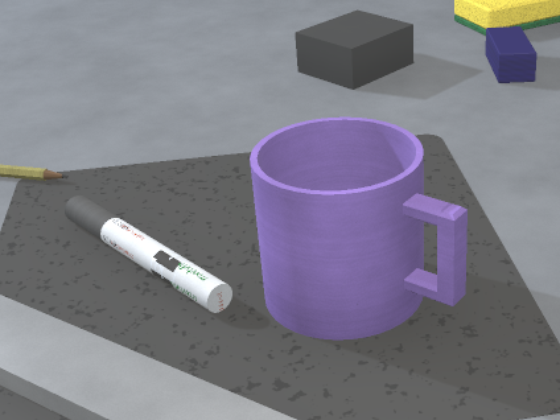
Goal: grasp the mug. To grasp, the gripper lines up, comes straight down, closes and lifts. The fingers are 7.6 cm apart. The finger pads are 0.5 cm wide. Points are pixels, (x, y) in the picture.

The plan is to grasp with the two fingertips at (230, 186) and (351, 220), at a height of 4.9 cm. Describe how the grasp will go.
It's held firmly, and lifts cleanly.
